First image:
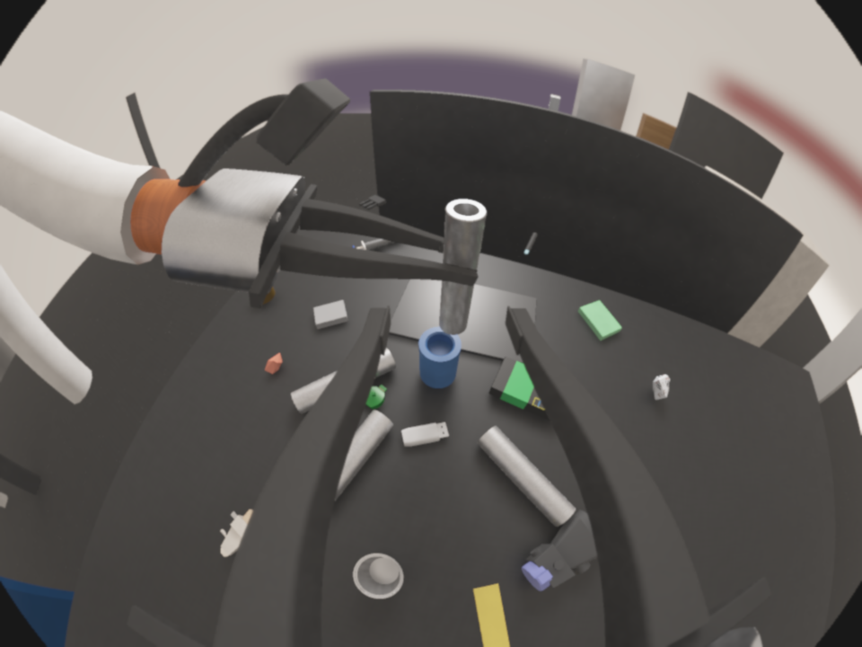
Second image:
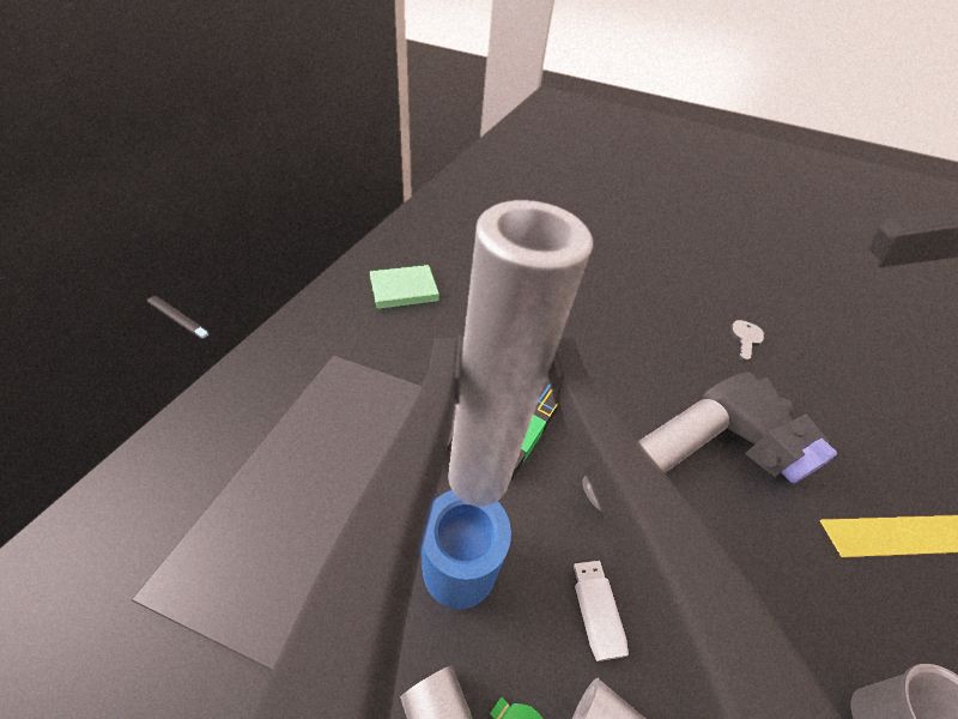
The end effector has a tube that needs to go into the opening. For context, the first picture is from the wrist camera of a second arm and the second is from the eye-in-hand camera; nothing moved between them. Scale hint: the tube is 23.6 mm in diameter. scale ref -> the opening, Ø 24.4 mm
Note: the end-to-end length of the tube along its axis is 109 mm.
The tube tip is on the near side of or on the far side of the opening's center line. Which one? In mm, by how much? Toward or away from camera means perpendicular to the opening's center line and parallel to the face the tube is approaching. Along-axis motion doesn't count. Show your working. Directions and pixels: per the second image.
The second image: lower end at (478, 476), opening at (466, 530)
The first image: lower end at (453, 323), opening at (440, 343)
Let g be the gap along the axis, d the offset away from the second image's camera, and s the offset to the right in the second image
s ≈ 1.0 mm
In the second image it looks 19.9 mm out along the axis: 0.35 g + 0.94 d - 0.01 s = 19.9
In the first image it looks 17.4 mm out along the axis: 0.57 g - 0.01 d - 0.82 s = 17.4
Solving: g = 32.1 mm, d = 9.2 mm
Answer: Far side, 9.2 mm
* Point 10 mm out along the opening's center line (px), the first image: (440, 337)
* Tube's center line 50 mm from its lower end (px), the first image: (458, 280)
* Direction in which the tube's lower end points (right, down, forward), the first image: [-0.02, 0.61, 0.79]
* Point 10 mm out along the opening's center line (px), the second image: (468, 521)
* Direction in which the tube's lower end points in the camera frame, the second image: [-0.11, 0.66, 0.74]
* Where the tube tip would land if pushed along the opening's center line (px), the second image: (472, 509)
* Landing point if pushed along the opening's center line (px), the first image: (450, 345)
